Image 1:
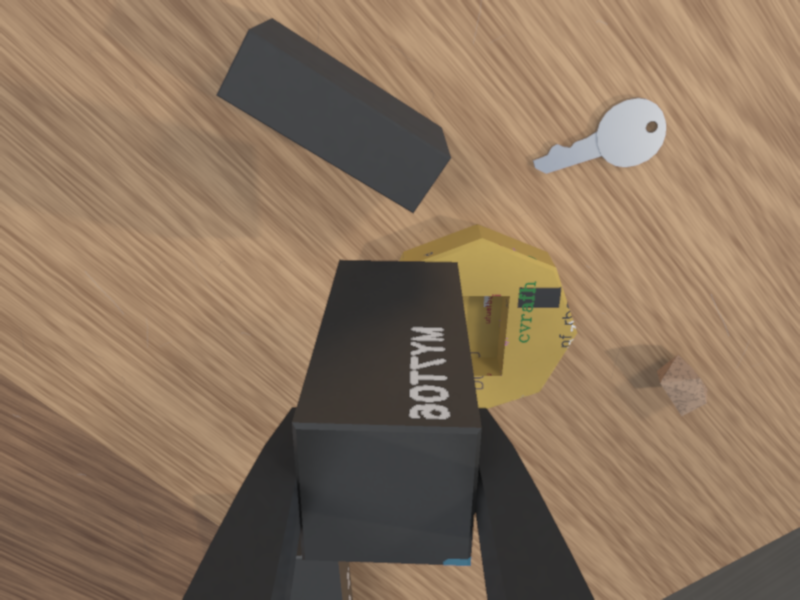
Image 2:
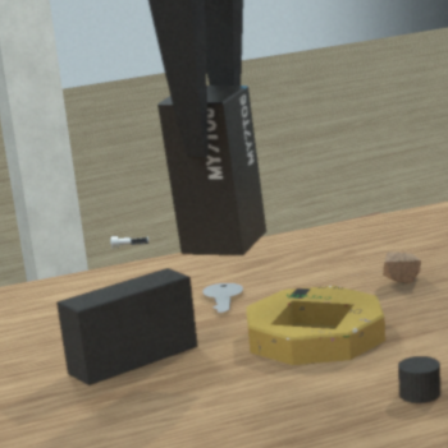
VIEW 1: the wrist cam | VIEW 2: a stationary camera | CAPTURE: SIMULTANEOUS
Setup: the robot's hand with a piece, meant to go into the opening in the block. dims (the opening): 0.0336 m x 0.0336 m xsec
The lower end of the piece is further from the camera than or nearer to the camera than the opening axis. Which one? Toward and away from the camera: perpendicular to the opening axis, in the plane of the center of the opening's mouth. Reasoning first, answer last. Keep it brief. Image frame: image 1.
Image 1: tip at [397, 312], opening at [459, 337]
Image 2: tip at [224, 244], opening at [313, 314]
Let g be the gap along the axis, d the offset away from image 1's camera, and s the offset to the right in image 1
s ≈ -18.2 mm
In image 1 it looks -9.7 mm out along the axis: 0.53 g + 0.85 d + 0.06 s = -9.7
In image 2 it looks 36.2 mm out along the axis: 0.93 g - 0.08 d + 0.36 s = 36.2
Solving: g = 42.8 mm, d = -36.8 mm
=> nearer

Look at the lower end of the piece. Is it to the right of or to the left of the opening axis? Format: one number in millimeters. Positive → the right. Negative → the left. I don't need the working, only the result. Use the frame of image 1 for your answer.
-18.2

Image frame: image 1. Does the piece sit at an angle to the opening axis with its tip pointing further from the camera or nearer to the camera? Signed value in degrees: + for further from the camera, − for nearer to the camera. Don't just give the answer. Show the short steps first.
Tip at [397, 312]
50 mm back along its center line: [390, 422]
If it were straight, that would be at [400, 429]
The difference has a component of 7.0 px nearer to the camera
At about 3.86 px/mm, that's 7.0 / 3.86 = 1.8 mm
Its tail end leans asin(1.8 / 50) = 2° that way, so its tip points further from the camera
=> 2

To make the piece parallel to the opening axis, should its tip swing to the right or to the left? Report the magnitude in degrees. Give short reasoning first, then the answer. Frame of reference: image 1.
Tip at [397, 312]
50 mm back along its center line: [390, 422]
If it were straight, that would be at [400, 429]
The difference has a component of 8.3 px to the left
At about 4.82 px/mm, that's 8.3 / 4.82 = 1.7 mm
Its tail end leans asin(1.7 / 50) = 2° that way, so its tip points to the right
=> 2 deg left

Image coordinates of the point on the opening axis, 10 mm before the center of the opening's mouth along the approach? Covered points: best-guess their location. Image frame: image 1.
[461, 352]

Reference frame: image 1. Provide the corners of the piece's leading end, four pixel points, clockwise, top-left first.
[342, 261], [454, 263], [449, 360], [345, 357]

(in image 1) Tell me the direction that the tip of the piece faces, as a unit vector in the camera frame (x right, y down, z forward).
[0.04, -0.42, 0.90]

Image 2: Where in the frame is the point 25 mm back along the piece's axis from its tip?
[217, 193]

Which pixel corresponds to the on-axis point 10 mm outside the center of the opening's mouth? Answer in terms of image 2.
[311, 295]

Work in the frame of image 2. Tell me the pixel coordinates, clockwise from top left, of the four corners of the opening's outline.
[292, 300], [354, 304], [335, 329], [270, 324]

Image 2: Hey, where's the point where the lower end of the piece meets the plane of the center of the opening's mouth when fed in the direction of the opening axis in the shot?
[232, 327]

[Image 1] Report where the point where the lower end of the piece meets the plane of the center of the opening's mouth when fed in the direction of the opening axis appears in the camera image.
[396, 250]
